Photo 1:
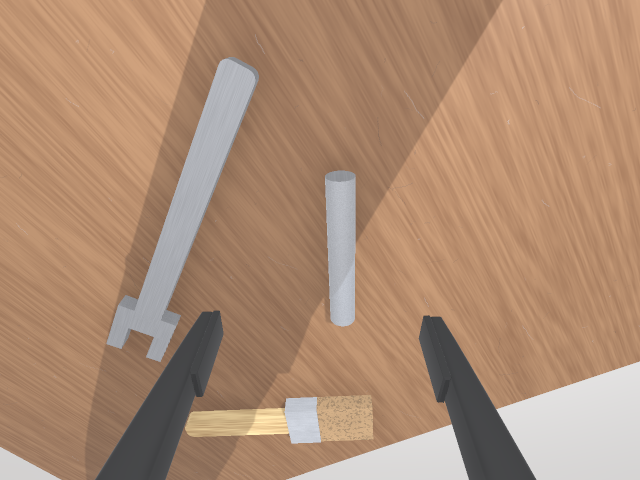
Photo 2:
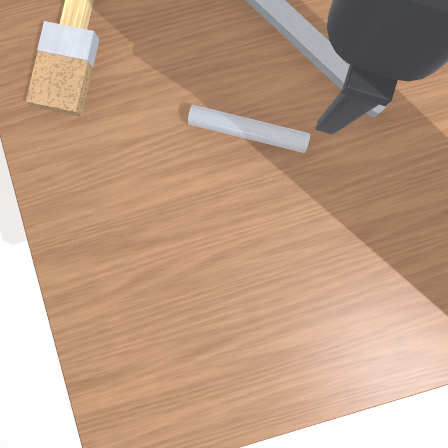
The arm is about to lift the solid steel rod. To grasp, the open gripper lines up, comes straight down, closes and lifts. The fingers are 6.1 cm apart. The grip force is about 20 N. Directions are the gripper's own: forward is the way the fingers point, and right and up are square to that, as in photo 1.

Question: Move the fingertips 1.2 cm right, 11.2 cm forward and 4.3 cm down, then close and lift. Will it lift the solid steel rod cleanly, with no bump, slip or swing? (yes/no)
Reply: yes

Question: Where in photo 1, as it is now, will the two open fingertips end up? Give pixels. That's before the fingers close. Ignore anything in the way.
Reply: [292, 247] and [390, 249]
